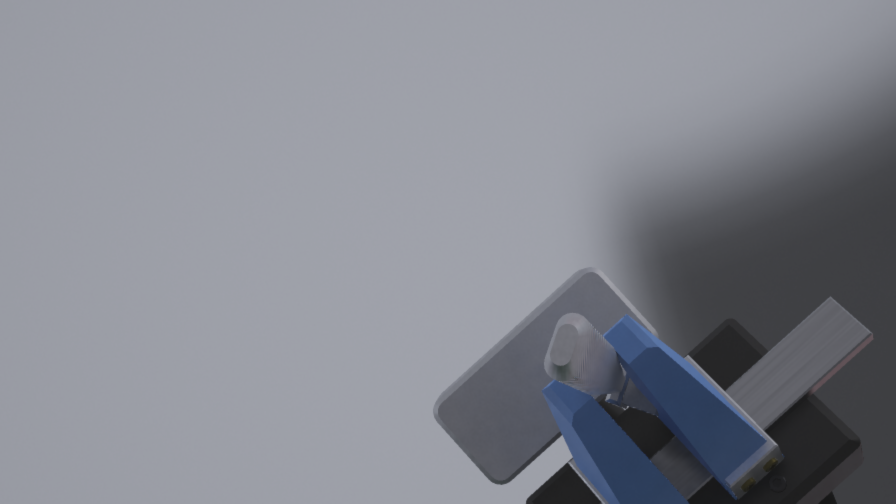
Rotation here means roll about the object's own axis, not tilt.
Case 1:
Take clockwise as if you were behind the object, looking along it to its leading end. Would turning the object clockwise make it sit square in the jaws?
no
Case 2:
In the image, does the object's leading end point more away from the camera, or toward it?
toward
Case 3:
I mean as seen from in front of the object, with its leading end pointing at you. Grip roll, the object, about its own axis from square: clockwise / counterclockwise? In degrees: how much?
counterclockwise, 28.8 degrees
